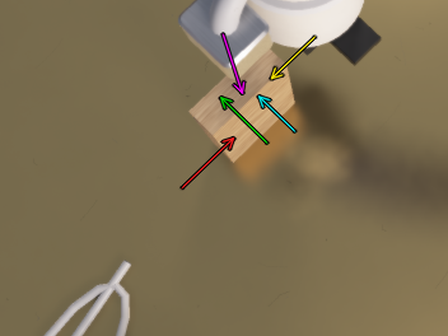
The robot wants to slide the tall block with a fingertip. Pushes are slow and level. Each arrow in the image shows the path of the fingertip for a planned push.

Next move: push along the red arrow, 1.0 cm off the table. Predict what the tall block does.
It slides along with almost no turn.
